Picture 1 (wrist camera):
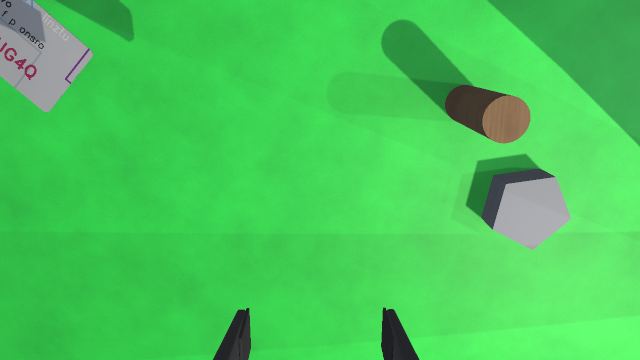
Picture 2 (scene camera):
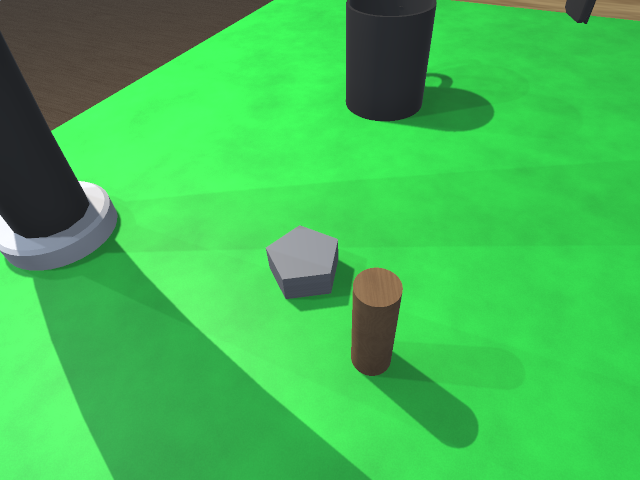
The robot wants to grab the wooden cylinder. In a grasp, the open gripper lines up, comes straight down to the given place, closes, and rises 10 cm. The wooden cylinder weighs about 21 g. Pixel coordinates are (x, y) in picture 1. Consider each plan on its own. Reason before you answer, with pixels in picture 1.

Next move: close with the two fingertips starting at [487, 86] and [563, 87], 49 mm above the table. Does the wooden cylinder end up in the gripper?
Way in: a finger hits the wooden cylinder at [500, 96].
Answer: No.

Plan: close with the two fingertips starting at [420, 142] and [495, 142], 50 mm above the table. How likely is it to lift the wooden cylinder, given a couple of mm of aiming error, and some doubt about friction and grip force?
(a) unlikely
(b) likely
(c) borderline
Way in: a finger hits the wooden cylinder at [513, 137].
Answer: a

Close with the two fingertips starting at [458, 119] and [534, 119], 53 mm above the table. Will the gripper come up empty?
Way in: clear.
The fingers overlap it by 20 mm from their tips.
Width at the pads: 25 mm
Once gripped, the pads press on it head-on.
Weight: about 21 g
Center of mass: [482, 110], 3 mm horizontally from the middle of where it's gripped
The pads can hold that.
Answer: No.

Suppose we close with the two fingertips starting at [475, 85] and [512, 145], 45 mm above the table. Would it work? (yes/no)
Way in: clear.
The fingers overlap it by 28 mm from their tips.
Width at the pads: 25 mm
Once gripped, the pads press on it head-on.
Weight: about 21 g
Center of mass: [482, 110], 3 mm horizontally from the middle of where it's gripped
The pads can hold that.
Answer: yes

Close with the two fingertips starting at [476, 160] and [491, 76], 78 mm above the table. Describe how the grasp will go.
Way in: clear.
Between the pads: nothing. They close 6 mm short of it.
Answer: The fingers miss it, and close on air.

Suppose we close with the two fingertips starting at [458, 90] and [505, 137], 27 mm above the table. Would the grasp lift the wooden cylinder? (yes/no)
Way in: clear.
The fingers overlap it by 45 mm from their tips.
Width at the pads: 24 mm
Once gripped, the pads press on it head-on.
Weight: about 21 g
Center of mass: [482, 110], 0 mm horizontally from the middle of where it's gripped
The pads can hold that.
Answer: yes
